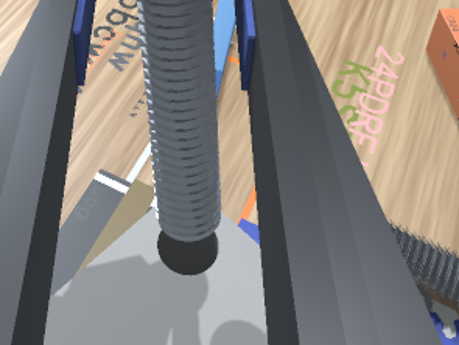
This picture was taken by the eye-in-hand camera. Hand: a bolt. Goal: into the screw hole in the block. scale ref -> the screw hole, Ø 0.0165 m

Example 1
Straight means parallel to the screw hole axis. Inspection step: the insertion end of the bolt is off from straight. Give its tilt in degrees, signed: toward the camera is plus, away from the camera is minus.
11°
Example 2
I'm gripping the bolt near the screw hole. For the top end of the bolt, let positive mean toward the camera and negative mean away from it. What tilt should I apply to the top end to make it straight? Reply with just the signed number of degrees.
11
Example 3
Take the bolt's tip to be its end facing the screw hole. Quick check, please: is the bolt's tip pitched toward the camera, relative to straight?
Yes
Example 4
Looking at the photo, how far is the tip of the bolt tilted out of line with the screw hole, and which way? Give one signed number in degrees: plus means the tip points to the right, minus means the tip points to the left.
6°
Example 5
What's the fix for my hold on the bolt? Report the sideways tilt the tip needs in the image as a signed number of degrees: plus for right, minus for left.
-6°
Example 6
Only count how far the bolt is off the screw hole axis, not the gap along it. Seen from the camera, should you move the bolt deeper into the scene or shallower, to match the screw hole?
Deeper
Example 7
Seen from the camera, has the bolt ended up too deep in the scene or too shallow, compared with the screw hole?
Too shallow
